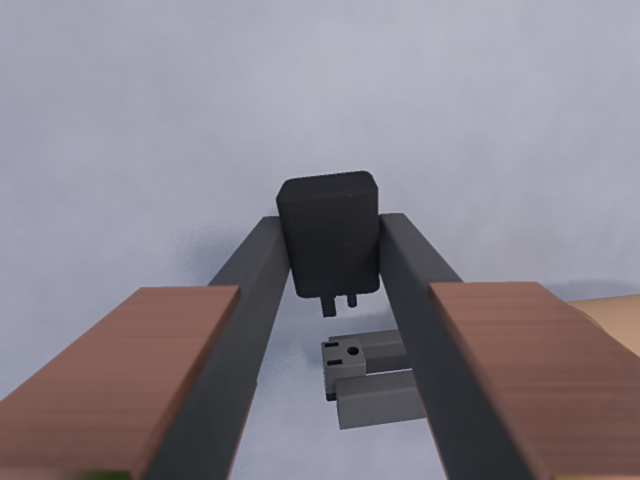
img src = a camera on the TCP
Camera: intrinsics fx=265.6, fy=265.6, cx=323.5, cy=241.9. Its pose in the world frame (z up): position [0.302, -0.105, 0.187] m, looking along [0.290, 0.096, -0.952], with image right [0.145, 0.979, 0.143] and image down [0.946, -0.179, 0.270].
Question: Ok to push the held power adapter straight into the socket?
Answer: No. Swing the held power adapter's tail end 4° to the right and 8° away from the viewer, pivoting on its tip. Twist it 8° anticlockwise, as seen from its tail end. Move the held power adapter 2.1 mm away from the viewer. Then guide it straight in.
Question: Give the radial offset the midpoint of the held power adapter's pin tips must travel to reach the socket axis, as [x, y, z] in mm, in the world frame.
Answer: [-0.2, 0.7, -2.0]
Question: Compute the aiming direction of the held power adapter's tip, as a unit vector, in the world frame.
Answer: [0.97, 0.01, -0.23]
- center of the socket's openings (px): [342, 352]
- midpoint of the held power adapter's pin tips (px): [340, 306]
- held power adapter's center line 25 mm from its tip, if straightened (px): [338, 260]
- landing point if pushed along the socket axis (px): [342, 355]
